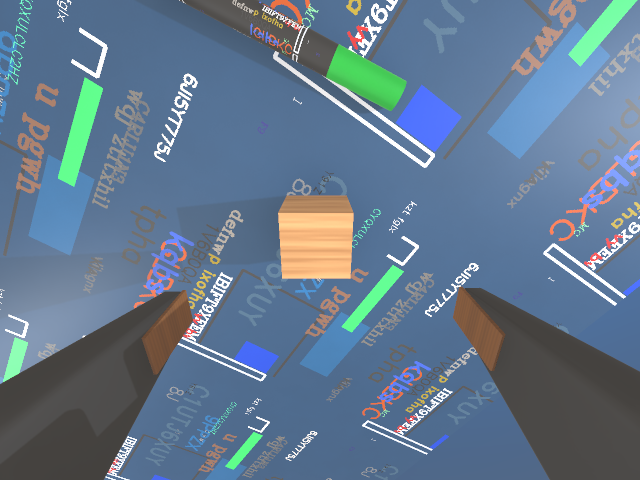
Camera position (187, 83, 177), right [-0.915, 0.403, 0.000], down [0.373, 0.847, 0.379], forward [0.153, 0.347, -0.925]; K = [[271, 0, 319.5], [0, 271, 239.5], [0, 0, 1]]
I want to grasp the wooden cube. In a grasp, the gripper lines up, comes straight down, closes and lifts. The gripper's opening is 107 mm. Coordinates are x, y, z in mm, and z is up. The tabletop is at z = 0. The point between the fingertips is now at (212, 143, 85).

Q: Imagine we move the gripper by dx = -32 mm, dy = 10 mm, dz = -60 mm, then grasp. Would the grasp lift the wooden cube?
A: No

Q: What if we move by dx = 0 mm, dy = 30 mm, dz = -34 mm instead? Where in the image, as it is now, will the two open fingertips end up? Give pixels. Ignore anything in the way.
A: (247, 310) and (439, 307)

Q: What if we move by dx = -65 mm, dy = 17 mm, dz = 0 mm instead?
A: (354, 282) and (632, 279)
